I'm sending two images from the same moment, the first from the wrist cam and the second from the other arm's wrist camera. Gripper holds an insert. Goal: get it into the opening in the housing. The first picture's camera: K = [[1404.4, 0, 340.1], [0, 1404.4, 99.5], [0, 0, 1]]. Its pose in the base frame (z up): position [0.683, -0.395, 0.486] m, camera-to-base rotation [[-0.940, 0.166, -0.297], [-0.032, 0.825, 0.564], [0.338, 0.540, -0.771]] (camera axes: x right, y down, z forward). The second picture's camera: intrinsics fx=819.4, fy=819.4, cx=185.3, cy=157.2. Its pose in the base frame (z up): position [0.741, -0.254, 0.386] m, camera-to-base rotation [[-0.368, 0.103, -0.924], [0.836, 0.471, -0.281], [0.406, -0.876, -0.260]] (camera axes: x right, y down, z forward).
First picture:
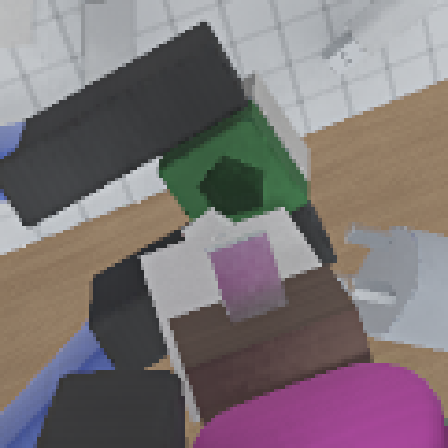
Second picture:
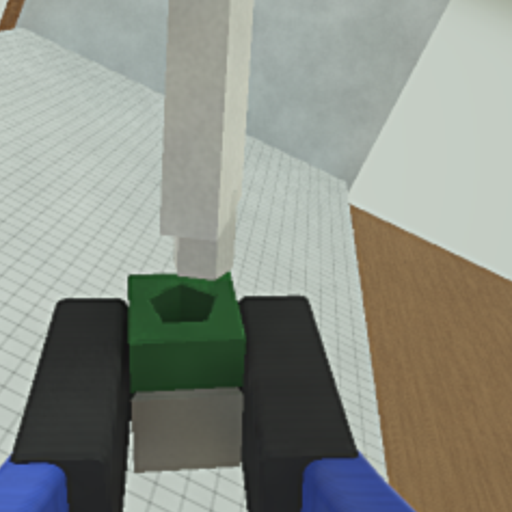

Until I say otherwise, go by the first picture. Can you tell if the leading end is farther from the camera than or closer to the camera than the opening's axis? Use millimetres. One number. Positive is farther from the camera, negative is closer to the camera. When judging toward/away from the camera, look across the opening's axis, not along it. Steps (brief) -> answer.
The first picture: leading end at (210, 237), opening at (232, 188)
The second picture: leading end at (201, 269), opening at (183, 303)
Let g be the gap along the axis, d the offset away from the first picture's camera, and s the offset to the right in the first picture
s ≈ -1.8 mm
In the first picture it looks 6.8 mm out along the axis: 0.35 g + 0.93 d + 0.01 s = 6.8
In the second picture it looks 4.2 mm out along the axis: 0.81 g - 0.36 d + 0.47 s = 4.2
Solving: g = 8.1 mm, d = 4.3 mm
Answer: 4.3

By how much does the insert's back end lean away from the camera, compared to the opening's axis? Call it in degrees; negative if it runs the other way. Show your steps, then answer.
Leading end at (210, 237)
50 mm back along its center line: (286, 397)
If it were straight, that would be at (176, 433)
The difference has a component of 45.0 px closer to the camera
At about 9.07 px/mm, that's 45.0 / 9.07 = 5.0 mm
Its back end leans asin(5.0 / 50) = 6° that way, so its leading end points farther from the camera
Answer: -6

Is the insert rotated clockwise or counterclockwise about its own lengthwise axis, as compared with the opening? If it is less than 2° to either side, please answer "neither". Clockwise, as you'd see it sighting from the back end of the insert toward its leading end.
Clockwise
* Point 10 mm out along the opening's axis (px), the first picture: (228, 215)
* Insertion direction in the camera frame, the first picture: [-0.02, -0.29, 0.96]
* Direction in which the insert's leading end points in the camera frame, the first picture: [-0.24, -0.22, 0.95]
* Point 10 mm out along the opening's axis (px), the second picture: (183, 239)
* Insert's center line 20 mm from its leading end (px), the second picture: (209, 112)
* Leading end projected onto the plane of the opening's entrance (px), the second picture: (200, 321)
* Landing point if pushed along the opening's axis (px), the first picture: (214, 214)

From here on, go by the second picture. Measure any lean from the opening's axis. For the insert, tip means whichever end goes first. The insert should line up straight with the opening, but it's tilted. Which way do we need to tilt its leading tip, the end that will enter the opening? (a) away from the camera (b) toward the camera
a

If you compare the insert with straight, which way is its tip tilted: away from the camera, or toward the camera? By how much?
Toward the camera, 13 degrees

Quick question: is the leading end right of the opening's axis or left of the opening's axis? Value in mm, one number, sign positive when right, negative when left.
2.3

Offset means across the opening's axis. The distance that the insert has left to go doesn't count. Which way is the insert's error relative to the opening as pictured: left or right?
Right
